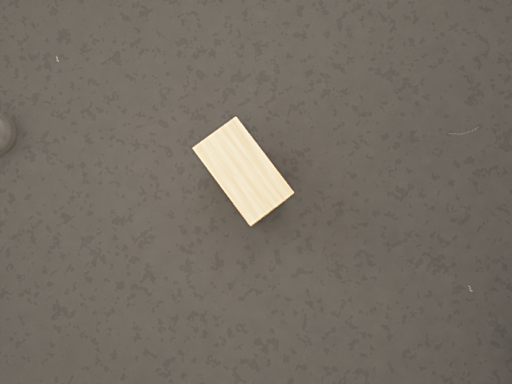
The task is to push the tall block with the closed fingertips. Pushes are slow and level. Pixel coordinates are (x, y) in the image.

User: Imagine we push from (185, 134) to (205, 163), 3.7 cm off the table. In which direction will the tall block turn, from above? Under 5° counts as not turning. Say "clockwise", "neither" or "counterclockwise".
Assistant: counterclockwise
